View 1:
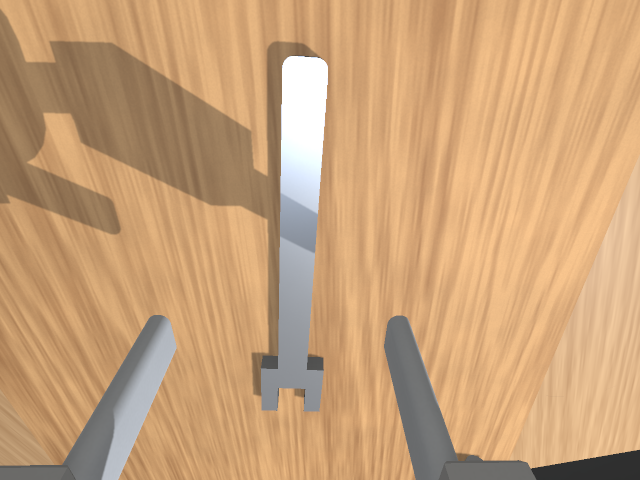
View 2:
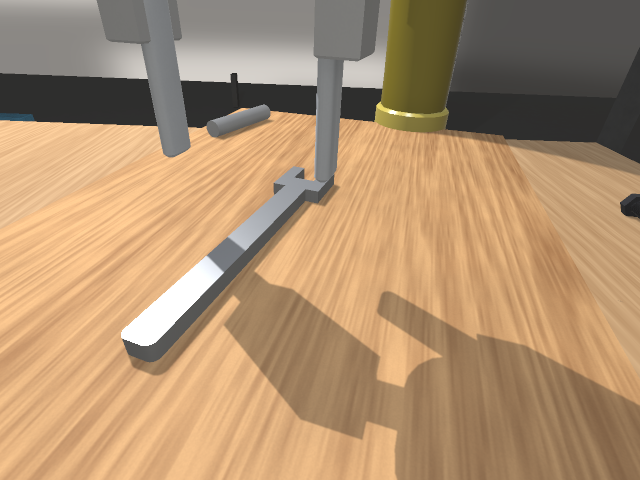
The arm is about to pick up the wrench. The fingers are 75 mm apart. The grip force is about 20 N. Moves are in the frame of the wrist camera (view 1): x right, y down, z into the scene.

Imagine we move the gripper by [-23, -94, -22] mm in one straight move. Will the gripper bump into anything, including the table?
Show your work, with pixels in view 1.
Path of the gripper's tip: [281, 331] to [194, 33]
Height above the table: 52 mm to 25 mm
Nothing is in the way.
Answer: No

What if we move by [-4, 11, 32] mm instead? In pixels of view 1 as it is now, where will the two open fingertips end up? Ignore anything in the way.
[196, 337] and [363, 337]

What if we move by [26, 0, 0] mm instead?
[249, 331] and [457, 331]

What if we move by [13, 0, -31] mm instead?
[178, 361] and [454, 360]

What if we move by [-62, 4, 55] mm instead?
[98, 310] and [245, 311]

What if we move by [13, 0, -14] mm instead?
[197, 342] and [431, 342]

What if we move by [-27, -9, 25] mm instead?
[136, 294] and [312, 295]

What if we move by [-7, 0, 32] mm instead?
[190, 312] and [357, 312]

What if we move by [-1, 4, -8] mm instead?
[163, 349] and [385, 349]
